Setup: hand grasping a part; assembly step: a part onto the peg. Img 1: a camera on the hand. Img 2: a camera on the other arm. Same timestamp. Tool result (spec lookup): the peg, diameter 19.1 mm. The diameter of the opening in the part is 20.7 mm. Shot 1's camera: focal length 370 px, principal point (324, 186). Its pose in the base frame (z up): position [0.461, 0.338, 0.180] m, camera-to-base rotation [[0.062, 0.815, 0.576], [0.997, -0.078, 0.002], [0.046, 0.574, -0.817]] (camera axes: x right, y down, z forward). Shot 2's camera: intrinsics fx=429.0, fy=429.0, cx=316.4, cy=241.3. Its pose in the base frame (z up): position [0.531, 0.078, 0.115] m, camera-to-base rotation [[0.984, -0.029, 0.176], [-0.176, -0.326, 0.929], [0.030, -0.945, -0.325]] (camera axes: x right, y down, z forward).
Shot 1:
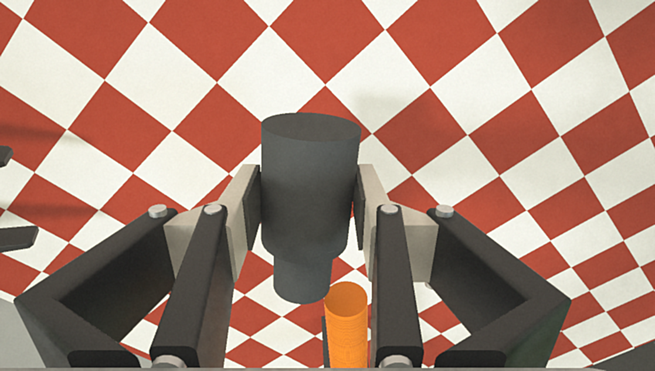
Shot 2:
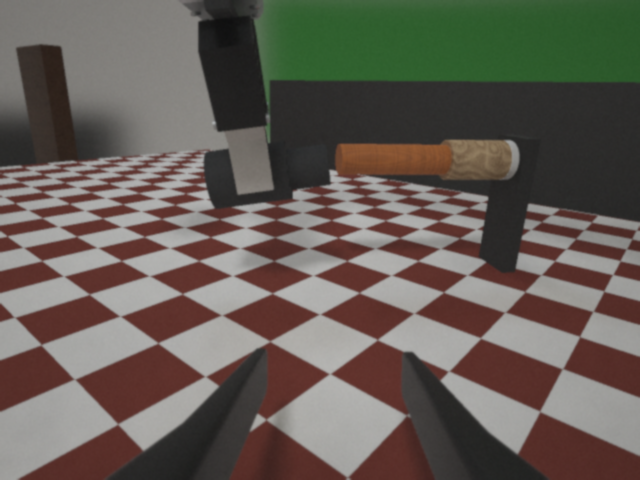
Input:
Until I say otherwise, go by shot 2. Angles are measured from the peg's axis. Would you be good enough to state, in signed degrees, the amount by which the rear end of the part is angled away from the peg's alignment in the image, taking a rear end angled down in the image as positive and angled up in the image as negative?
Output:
+7.9°

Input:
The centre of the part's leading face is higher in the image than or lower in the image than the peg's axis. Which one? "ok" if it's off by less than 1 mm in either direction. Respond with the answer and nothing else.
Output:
lower

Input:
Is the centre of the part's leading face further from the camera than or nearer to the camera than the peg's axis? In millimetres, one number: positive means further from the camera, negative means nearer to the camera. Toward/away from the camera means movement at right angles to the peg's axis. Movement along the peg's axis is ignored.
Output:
-17.9

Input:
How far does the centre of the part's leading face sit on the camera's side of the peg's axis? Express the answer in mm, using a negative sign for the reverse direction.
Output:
17.9

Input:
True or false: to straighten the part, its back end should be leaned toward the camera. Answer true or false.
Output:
true

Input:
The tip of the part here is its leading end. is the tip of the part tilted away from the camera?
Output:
no
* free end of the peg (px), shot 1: (345, 298)
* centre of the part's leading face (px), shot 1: (301, 284)
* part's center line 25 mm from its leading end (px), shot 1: (304, 234)
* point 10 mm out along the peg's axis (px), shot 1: (345, 282)
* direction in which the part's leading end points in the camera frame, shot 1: [-0.08, 0.90, 0.43]
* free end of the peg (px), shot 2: (338, 159)
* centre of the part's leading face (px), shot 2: (328, 164)
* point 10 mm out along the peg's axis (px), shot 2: (323, 159)
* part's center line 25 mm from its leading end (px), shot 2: (286, 170)
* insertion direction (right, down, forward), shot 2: [0.98, -0.03, 0.18]
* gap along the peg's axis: 10.5 mm
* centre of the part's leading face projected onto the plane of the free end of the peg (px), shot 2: (345, 164)
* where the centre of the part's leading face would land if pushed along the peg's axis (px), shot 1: (304, 300)

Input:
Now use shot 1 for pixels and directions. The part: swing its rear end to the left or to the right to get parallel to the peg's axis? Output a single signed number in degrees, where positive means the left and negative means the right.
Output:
8.6

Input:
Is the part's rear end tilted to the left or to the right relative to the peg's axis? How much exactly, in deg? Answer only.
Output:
8.6° right
